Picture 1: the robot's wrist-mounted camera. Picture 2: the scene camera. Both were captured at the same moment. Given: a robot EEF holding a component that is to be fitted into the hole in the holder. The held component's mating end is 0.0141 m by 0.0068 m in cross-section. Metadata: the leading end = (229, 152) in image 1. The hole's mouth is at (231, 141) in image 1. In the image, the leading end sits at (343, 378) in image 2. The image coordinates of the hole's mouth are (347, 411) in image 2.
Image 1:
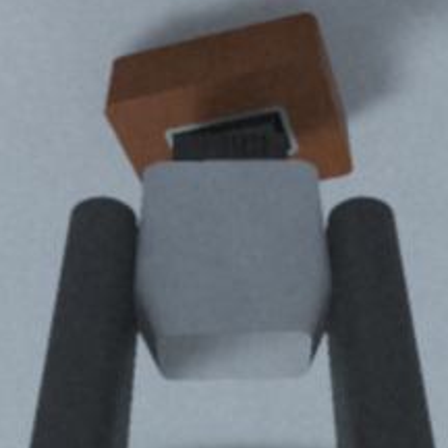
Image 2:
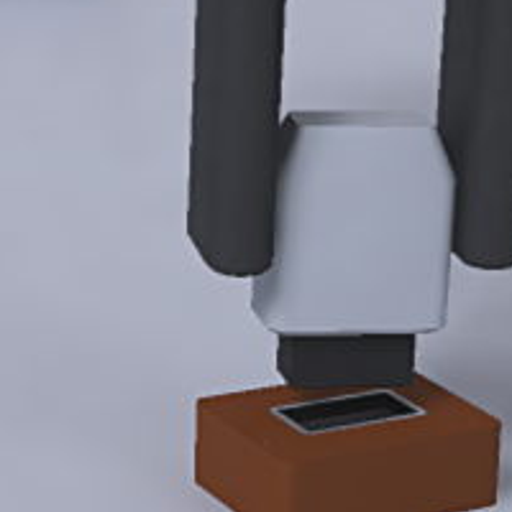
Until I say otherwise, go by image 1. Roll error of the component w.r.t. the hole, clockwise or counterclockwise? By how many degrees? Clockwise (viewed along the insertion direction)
clockwise, 17 deg
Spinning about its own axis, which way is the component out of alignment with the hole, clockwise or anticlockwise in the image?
It's out clockwise.
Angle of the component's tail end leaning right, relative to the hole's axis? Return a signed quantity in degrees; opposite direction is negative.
1
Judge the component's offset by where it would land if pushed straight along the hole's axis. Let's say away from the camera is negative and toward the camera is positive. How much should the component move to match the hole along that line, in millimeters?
-1 mm
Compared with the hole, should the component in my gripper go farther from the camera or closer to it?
It should go farther from the camera.
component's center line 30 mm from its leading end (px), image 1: (234, 356)
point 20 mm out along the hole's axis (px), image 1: (230, 263)
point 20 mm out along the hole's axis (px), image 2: (356, 241)
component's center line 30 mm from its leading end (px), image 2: (360, 118)
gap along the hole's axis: 0.3 cm
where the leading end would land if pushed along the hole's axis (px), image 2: (342, 407)
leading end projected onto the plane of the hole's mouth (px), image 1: (229, 133)
